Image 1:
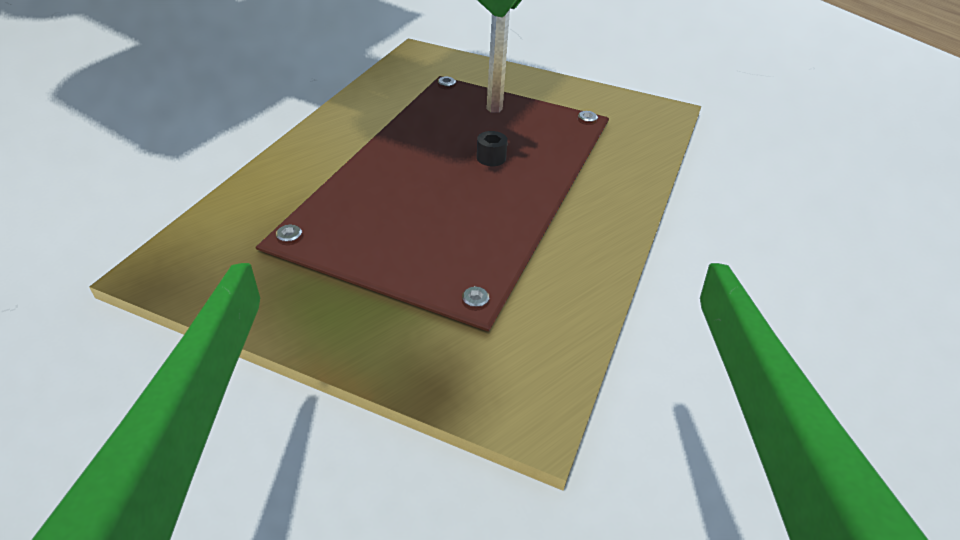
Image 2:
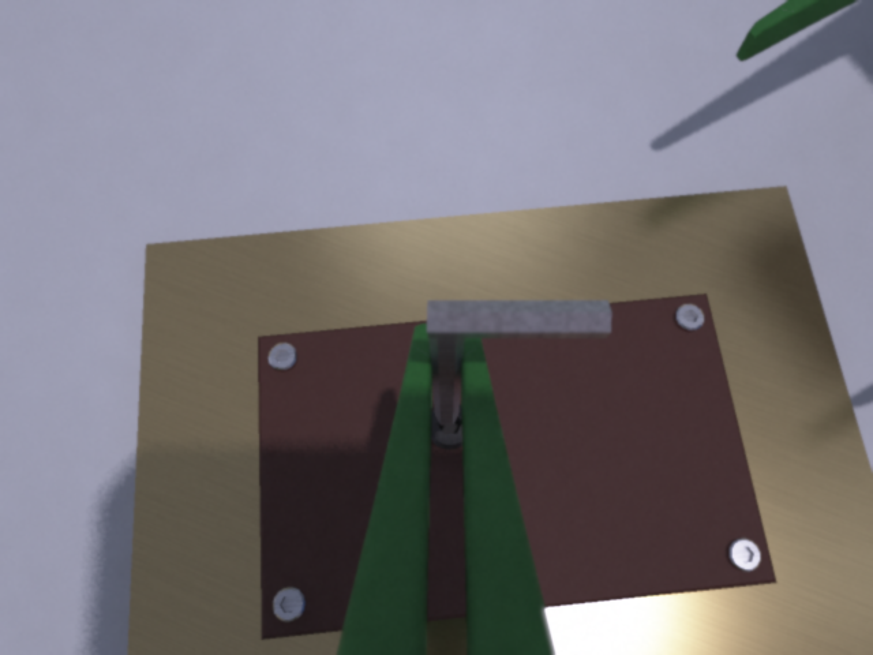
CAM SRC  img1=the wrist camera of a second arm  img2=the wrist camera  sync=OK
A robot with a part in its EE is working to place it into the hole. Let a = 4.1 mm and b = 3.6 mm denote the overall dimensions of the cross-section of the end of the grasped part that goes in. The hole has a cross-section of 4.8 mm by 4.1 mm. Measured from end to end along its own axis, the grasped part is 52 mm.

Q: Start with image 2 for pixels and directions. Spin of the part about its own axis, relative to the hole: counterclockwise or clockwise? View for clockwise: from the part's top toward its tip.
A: Clockwise

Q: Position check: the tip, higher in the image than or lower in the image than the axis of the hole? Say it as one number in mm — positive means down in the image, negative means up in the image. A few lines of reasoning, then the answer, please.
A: Tip at (446, 415), hole at (449, 423)
Gap along the axis ≈ 8.2 mm
Pushed straight in, it lands at (446, 424)
Its miss has a component of 1.4 px down in the image
Scale that way ≈ 5.28 px/mm
Offset = 1.4 / 5.28 = 0.3 mm
Final answer: 0.3

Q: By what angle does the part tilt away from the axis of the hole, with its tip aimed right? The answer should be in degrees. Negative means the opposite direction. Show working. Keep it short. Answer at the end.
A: Tip at (446, 415)
50 mm back along its center line: (446, 318)
If it were straight, that would be at (446, 318)
The difference has a component of 0.0 px left
At about 9.31 px/mm, that's 0.0 / 9.31 = 0.0 mm
Its top leans asin(0.0 / 50) = 0° that way
Final answer: 0

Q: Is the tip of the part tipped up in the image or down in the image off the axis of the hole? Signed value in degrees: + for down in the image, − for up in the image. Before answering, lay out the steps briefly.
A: Tip at (446, 415)
50 mm back along its center line: (446, 318)
If it were straight, that would be at (446, 318)
The difference has a component of 0.0 px up in the image
At about 8.75 px/mm, that's 0.0 / 8.75 = 0.0 mm
Its top leans asin(0.0 / 50) = 0° that way
Final answer: 0
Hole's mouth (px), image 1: (492, 138)
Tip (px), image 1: (494, 109)
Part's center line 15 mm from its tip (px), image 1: (498, 54)
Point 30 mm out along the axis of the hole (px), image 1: (499, 27)
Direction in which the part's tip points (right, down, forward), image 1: [-0.04, 0.73, 0.68]
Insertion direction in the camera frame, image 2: [0.00, 0.32, 0.95]
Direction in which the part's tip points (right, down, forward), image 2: [0.00, 0.32, 0.95]
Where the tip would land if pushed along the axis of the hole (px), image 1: (492, 137)
